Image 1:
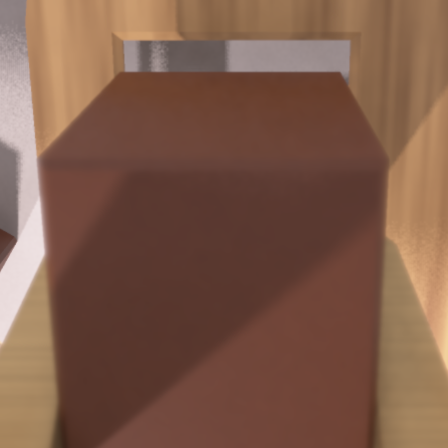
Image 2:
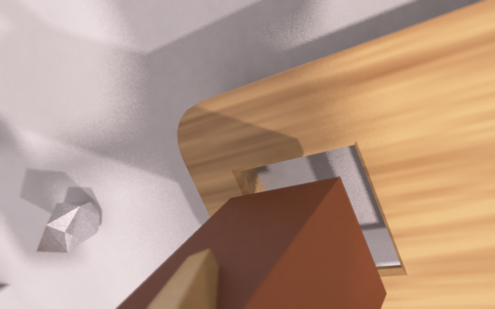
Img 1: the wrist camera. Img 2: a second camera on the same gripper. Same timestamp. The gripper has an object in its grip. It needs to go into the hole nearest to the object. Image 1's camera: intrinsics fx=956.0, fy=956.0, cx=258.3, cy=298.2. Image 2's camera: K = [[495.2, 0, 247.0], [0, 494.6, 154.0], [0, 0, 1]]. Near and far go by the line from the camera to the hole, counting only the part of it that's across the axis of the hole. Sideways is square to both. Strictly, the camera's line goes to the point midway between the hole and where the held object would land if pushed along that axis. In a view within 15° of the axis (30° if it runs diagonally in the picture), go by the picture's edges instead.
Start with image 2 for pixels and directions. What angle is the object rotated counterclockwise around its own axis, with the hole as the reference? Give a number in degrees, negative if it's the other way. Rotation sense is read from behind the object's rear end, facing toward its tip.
0.0
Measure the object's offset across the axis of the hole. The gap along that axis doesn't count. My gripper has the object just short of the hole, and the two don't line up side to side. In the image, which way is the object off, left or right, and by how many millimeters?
Right, 1.3 mm
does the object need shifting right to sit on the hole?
no
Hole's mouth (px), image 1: (237, 154)
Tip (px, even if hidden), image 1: (231, 177)
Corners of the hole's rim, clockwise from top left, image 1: (121, 41), (351, 41), (344, 259), (132, 259)
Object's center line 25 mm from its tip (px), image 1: (225, 231)
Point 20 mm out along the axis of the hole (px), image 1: (234, 189)
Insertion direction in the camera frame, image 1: [0.00, -0.36, 0.93]
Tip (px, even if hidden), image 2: (306, 241)
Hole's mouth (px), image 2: (315, 220)
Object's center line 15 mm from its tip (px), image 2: (279, 281)
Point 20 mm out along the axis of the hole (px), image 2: (281, 267)
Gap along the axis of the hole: 9.0 mm
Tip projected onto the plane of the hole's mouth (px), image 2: (320, 221)
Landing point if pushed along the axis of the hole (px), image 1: (233, 162)
